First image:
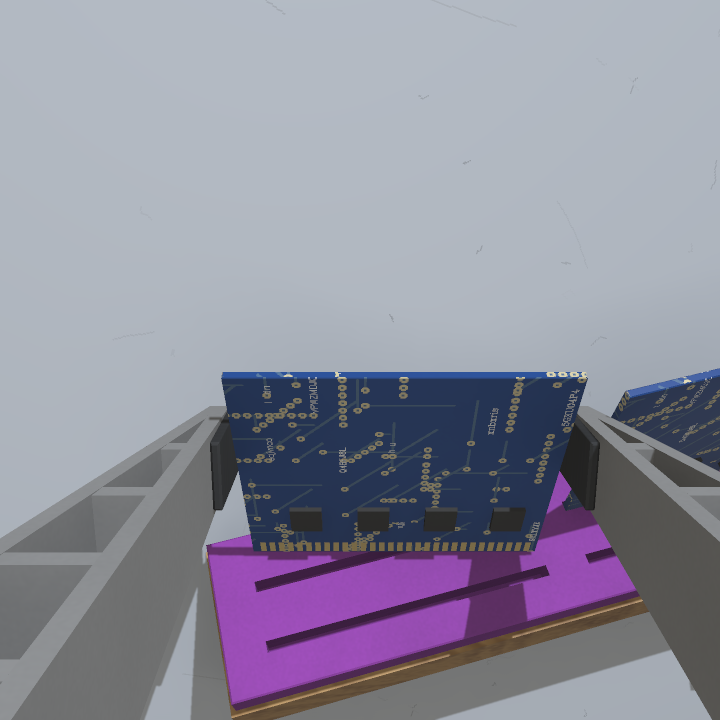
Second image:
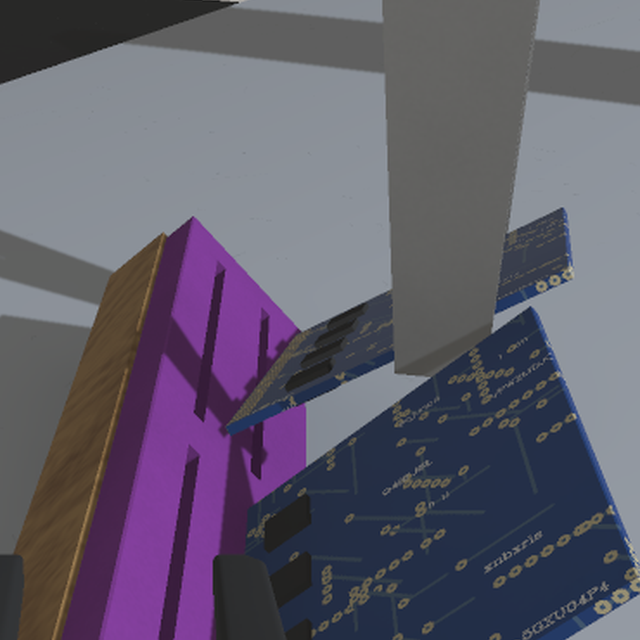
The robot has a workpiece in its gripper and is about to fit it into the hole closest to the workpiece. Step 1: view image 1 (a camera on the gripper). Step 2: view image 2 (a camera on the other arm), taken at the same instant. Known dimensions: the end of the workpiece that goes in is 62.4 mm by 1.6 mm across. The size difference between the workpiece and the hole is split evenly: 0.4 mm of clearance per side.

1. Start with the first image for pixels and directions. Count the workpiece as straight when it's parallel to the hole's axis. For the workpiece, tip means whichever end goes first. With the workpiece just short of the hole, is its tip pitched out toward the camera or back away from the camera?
Out toward the camera

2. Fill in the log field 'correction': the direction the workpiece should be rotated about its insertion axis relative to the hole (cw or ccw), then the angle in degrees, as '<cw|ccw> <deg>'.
ccw 15
